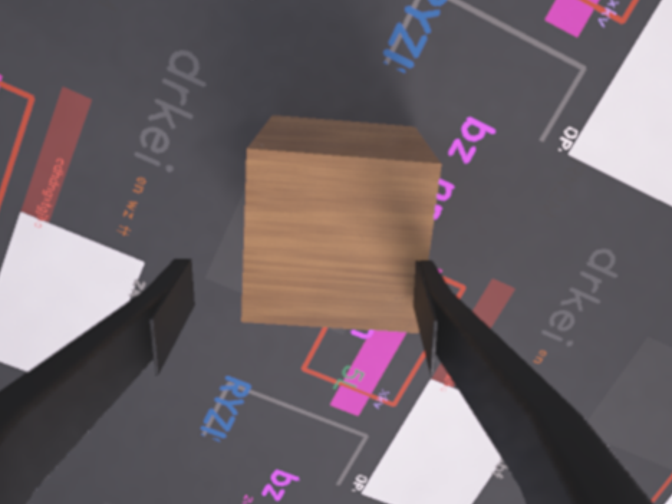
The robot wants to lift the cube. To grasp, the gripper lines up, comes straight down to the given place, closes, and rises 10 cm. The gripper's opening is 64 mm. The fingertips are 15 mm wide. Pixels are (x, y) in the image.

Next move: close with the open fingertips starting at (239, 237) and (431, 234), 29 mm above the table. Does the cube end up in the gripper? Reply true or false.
true
